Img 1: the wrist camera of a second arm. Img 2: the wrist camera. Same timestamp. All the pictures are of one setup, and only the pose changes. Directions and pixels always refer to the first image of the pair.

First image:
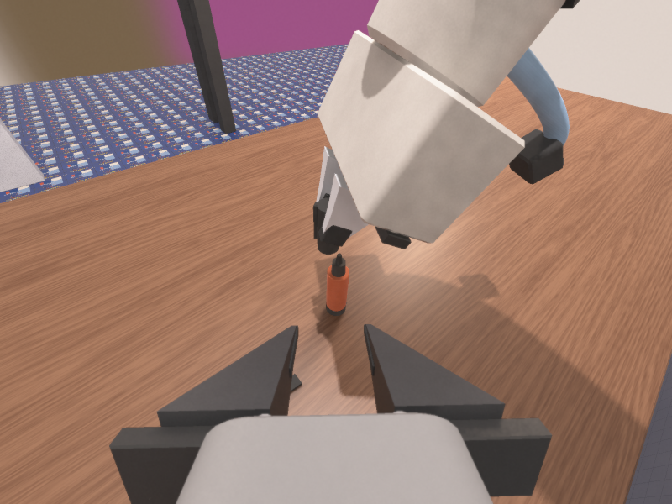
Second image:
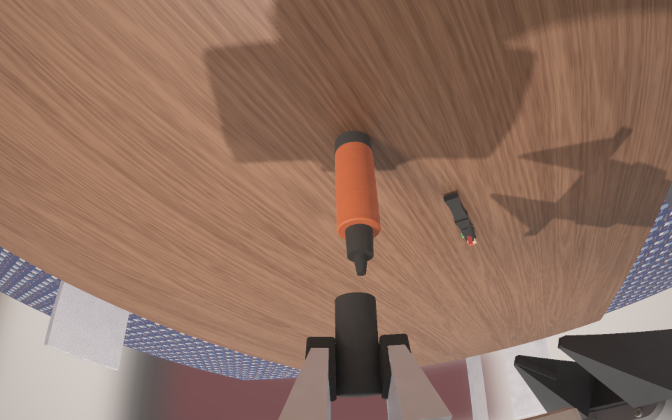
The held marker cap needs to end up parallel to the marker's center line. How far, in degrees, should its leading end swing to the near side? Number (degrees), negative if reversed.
0.0
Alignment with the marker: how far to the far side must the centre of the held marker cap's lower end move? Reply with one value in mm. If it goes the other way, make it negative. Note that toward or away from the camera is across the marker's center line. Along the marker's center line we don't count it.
-0.6
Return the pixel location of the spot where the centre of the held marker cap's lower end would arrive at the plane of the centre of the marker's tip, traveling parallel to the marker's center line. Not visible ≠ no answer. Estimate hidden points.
[328, 253]

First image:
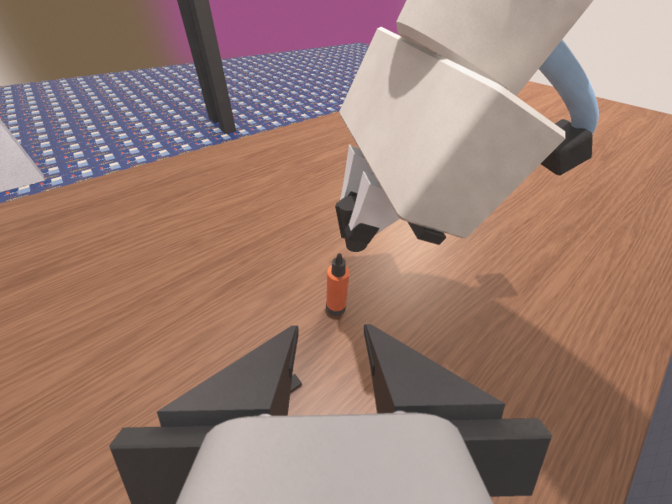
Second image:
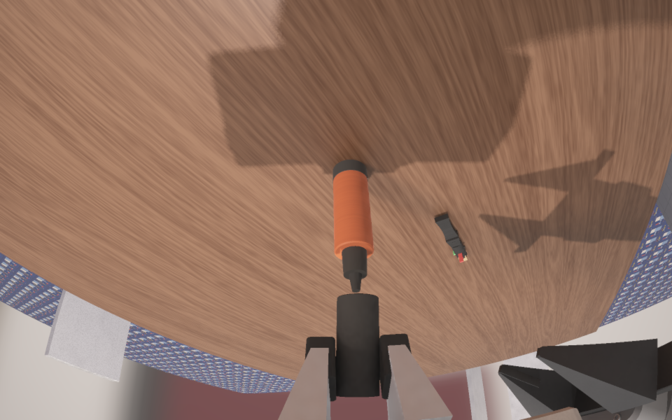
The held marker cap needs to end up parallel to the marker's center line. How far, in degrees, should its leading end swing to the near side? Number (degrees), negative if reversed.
1.4
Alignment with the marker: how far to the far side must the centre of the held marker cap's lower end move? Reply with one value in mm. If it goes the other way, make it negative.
-4.1
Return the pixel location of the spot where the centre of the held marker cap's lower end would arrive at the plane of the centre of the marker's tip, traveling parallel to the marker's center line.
[355, 252]

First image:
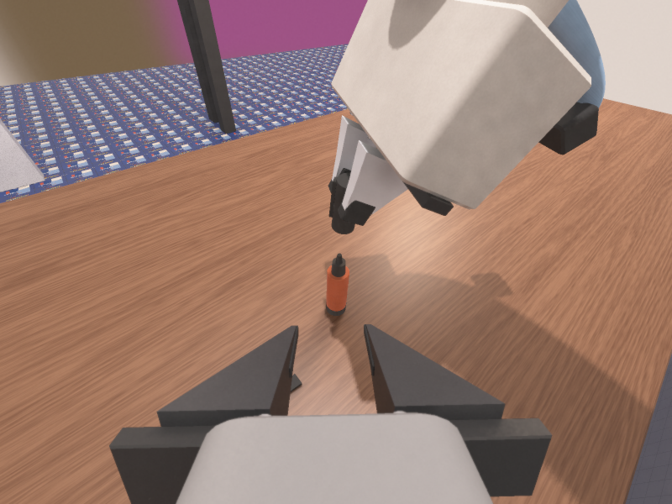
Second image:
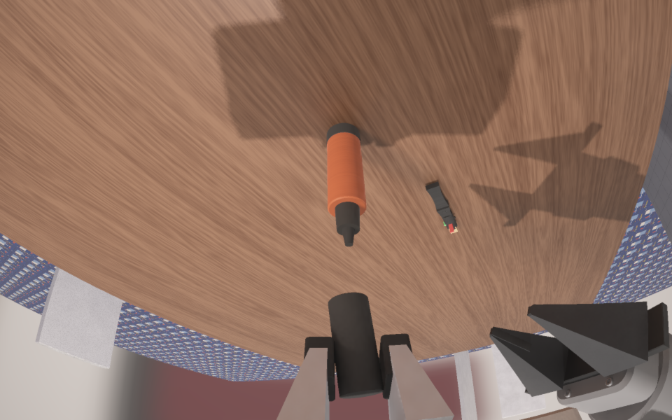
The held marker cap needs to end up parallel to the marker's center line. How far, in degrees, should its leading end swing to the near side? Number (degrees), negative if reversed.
4.6
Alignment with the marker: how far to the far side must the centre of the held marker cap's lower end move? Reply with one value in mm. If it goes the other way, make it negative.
-2.0
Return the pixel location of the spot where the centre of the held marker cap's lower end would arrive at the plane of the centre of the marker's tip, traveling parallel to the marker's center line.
[340, 253]

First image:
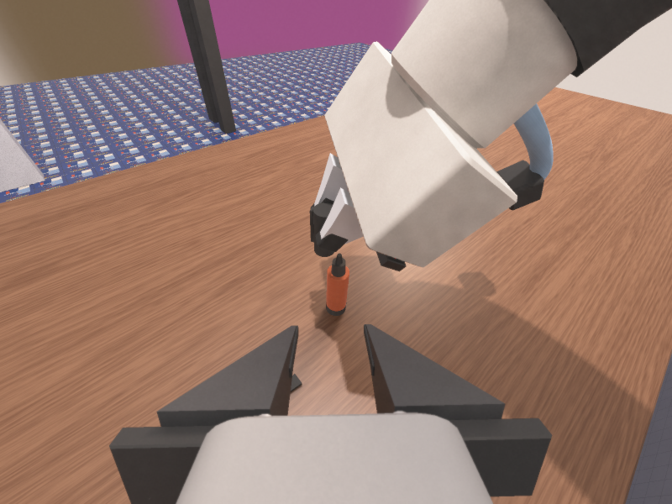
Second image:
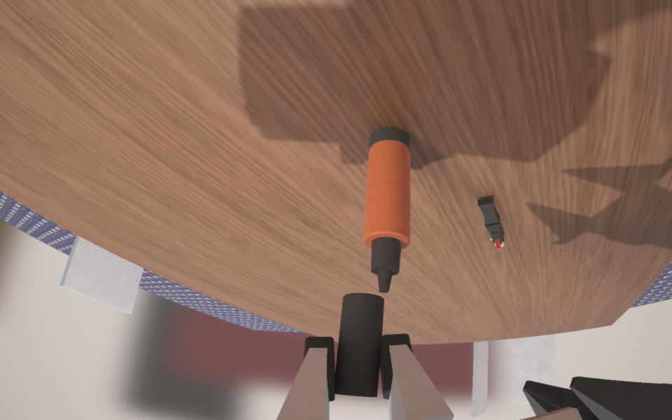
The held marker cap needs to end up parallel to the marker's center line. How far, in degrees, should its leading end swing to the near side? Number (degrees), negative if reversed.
0.0
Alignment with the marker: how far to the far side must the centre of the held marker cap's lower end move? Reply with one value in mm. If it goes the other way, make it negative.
-4.8
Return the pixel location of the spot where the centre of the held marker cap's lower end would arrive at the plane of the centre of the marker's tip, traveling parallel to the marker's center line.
[324, 250]

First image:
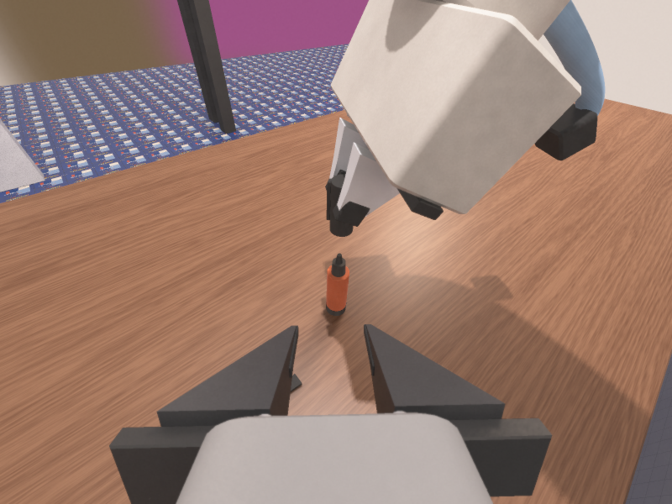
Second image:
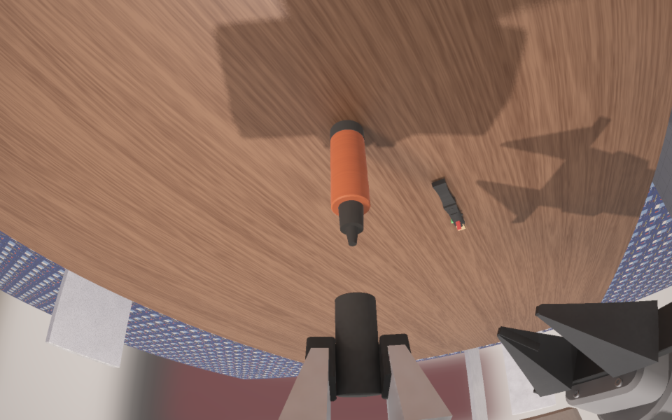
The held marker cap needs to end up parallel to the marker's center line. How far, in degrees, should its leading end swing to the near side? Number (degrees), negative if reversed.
0.0
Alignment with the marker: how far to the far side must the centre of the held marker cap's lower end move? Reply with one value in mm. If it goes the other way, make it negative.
0.0
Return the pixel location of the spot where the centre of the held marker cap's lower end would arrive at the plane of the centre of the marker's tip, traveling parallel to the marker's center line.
[339, 254]

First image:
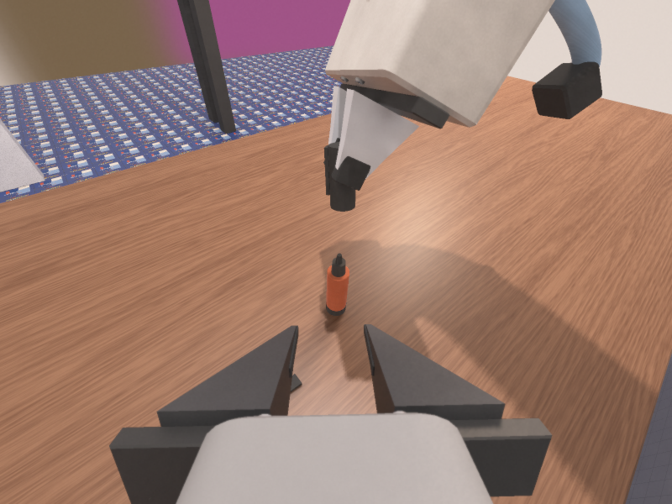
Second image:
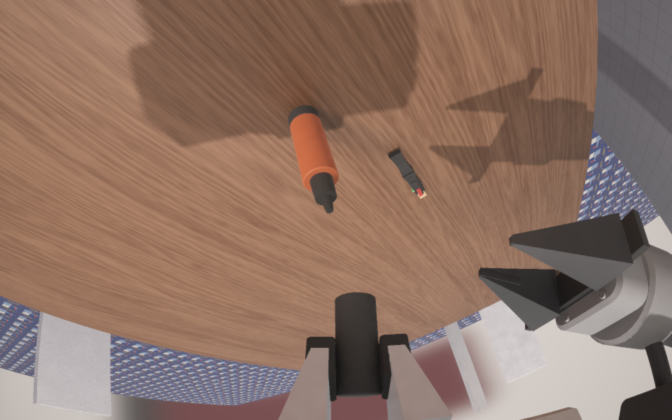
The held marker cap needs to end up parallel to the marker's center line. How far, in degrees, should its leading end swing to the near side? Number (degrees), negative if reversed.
-11.8
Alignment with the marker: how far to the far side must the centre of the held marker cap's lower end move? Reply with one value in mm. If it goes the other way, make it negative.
0.0
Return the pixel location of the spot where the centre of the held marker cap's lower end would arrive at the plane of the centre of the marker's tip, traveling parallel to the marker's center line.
[339, 254]
